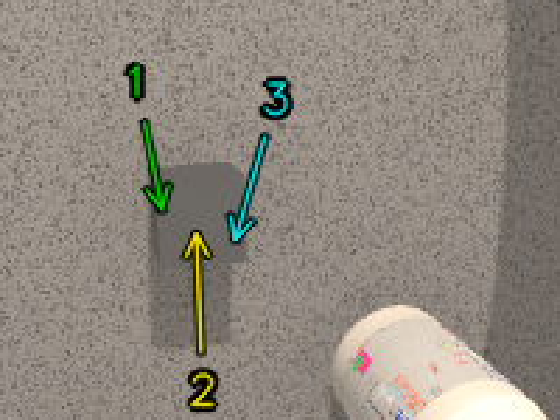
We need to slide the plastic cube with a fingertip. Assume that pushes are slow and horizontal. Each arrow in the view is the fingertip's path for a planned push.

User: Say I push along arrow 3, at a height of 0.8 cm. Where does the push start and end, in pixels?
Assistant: From (264, 136) to (235, 239)

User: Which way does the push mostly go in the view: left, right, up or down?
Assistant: down

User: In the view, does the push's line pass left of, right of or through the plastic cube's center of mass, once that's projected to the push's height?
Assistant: Right of it

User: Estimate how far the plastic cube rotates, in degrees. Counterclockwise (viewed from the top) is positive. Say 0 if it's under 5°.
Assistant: -11
